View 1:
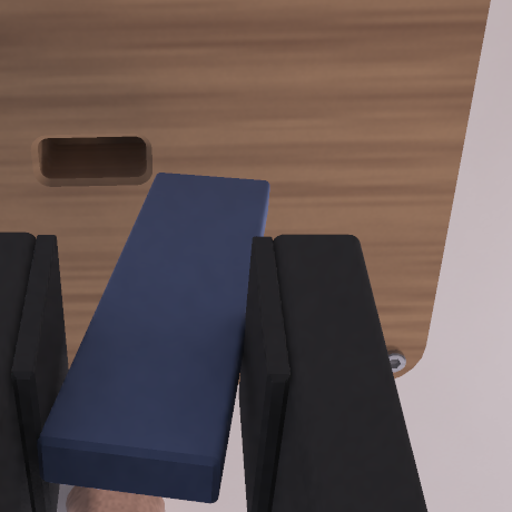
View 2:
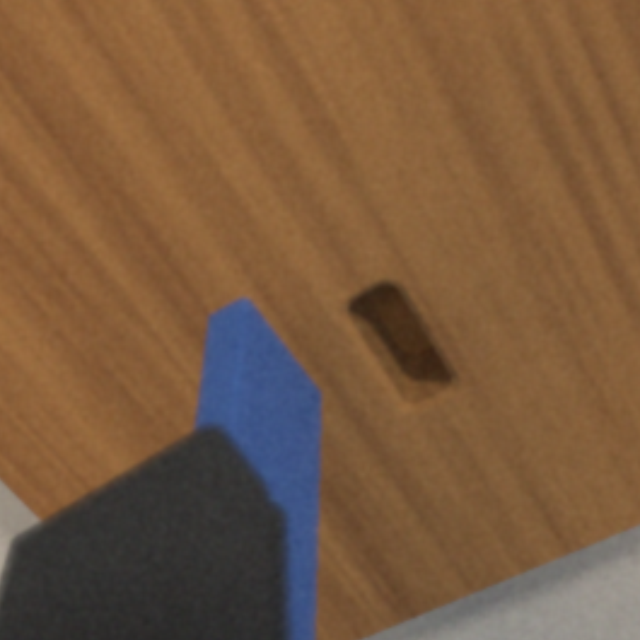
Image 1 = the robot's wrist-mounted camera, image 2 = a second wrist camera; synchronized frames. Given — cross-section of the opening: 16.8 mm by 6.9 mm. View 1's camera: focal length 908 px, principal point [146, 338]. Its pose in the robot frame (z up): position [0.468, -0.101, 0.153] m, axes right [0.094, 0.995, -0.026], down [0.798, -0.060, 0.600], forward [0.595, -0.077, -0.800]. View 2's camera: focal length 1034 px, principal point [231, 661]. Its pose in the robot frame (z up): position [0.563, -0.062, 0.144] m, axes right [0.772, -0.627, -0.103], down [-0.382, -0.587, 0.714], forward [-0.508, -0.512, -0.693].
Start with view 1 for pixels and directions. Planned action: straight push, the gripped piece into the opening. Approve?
Not yet. Tilt the gripped piece's rear end 9° right and 3° away from the camera, pivoting on its tip. Shift the gripped piece 17.2 mm left and 7.5 mm away from the camera. Then push it straight in.
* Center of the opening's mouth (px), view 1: [92, 160]
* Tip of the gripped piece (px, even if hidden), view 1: [212, 192]
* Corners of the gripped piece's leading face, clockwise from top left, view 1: [160, 174], [266, 182], [264, 210], [159, 201]
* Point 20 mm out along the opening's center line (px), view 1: [81, 225]
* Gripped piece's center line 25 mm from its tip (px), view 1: [183, 286]
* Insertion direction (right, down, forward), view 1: [0.03, -0.60, 0.80]
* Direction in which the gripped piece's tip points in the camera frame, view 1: [0.18, -0.54, 0.82]
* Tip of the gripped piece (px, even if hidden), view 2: [267, 355]
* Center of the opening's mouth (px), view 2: [400, 350]
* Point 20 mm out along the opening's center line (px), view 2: [402, 440]
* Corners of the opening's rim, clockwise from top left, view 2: [341, 310], [391, 281], [457, 387], [409, 412]
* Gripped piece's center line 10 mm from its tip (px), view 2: [262, 422]
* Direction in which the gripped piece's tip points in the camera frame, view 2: [0.07, -0.82, 0.57]
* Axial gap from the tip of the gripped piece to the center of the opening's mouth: 22.5 mm
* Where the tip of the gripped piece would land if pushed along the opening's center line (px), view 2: [282, 258]
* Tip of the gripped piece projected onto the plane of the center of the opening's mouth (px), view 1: [207, 121]
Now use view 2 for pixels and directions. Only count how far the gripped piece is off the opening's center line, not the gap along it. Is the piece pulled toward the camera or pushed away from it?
pulled
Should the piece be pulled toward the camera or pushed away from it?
pushed
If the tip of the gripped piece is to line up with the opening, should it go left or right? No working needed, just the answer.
Right
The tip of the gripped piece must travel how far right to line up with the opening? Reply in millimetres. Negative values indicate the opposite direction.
+15.0
